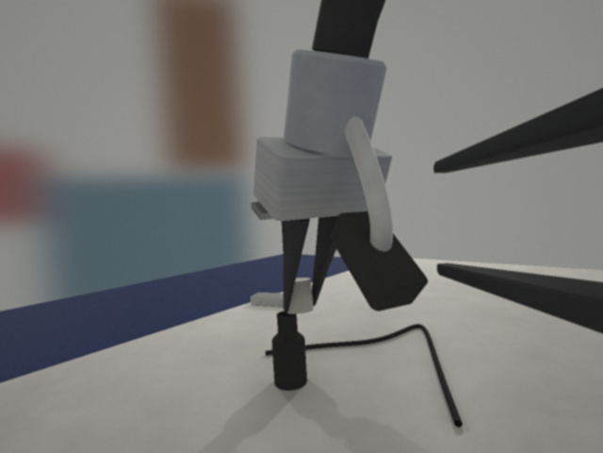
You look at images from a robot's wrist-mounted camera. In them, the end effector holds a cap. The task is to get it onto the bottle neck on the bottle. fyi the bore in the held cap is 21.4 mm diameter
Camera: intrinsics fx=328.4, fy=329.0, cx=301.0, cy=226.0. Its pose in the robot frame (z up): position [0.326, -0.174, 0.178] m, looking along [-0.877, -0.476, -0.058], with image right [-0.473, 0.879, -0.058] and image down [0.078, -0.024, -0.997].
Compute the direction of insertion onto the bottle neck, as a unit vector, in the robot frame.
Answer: [0.00, 0.00, -1.00]
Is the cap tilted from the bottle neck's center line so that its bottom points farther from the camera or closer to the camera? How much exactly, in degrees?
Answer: Closer, 5 deg
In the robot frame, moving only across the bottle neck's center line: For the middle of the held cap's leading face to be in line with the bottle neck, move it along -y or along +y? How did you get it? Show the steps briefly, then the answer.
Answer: Move right ≈ -13.8 mm, along [-0.51, 0.86, 0.00]
Move farther from the camera ≈ 1.9 mm, along [-0.86, -0.51, 0.00]
y: -13.8 × 0.86 + 1.9 × -0.51 = -12.8 mm
Answer: -y
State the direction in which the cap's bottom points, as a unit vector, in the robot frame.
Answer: [0.06, 0.08, -1.00]
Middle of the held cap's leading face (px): (300, 310)
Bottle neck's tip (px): (286, 313)
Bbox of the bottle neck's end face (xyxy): [276, 310, 296, 316]
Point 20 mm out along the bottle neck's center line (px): (285, 294)
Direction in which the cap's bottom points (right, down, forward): [0.10, 0.99, -0.03]
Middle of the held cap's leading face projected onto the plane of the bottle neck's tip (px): (300, 313)
